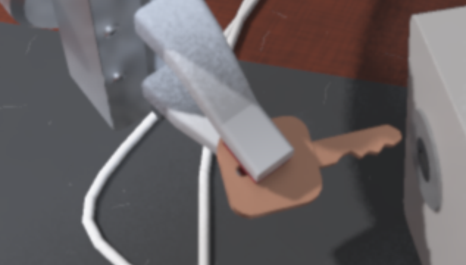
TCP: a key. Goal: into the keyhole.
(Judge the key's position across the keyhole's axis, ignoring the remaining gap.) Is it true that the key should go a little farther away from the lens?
No

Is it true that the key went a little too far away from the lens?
Yes

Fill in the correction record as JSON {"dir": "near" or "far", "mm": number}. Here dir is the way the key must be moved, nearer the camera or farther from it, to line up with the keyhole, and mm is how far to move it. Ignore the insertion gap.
{"dir": "near", "mm": 3.8}

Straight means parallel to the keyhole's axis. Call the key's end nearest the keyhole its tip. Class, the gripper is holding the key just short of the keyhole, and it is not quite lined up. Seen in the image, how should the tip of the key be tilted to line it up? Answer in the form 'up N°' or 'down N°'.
down 2°

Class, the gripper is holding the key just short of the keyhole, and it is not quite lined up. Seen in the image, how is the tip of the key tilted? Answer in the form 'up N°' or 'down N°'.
up 2°

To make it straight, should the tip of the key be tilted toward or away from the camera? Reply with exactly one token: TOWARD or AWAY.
TOWARD

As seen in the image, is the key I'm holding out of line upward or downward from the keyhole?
upward

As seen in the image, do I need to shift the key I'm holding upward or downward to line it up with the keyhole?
downward
